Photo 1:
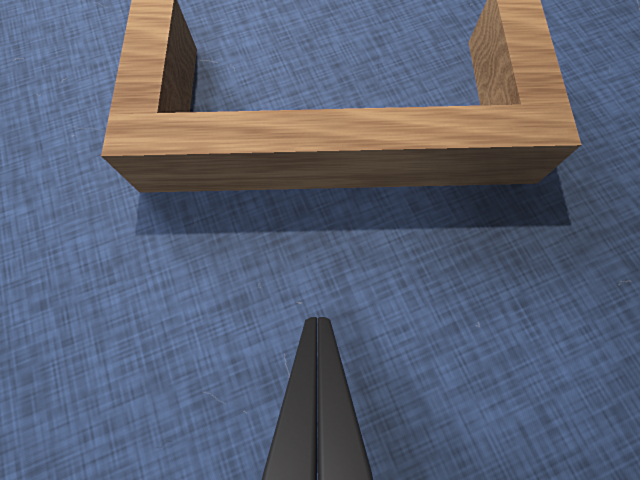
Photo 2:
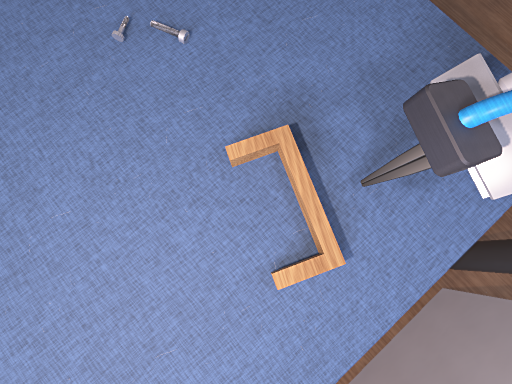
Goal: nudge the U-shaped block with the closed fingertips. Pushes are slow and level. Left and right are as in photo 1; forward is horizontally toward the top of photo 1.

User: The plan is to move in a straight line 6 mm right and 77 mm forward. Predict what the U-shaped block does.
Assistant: It slides along with almost no turn.

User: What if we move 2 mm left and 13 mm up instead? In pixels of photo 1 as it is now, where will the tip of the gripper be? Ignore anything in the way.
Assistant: (308, 316)
